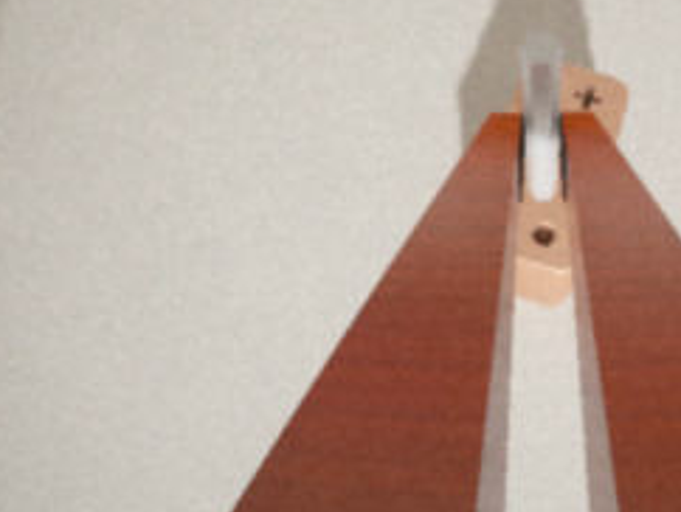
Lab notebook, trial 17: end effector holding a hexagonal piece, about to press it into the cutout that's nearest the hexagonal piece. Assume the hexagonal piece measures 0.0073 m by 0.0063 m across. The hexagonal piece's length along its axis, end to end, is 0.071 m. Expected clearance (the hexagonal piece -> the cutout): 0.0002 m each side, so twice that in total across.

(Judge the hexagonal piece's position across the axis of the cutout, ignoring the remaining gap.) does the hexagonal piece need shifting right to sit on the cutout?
yes
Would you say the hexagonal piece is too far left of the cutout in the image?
Yes
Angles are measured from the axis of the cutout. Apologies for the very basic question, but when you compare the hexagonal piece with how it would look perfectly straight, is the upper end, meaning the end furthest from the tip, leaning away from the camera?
No
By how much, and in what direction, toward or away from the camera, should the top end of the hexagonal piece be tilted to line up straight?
3° away from the camera
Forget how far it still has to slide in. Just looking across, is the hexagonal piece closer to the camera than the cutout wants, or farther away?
farther away
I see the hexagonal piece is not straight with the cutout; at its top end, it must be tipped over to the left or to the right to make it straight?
It must be tipped to the right.
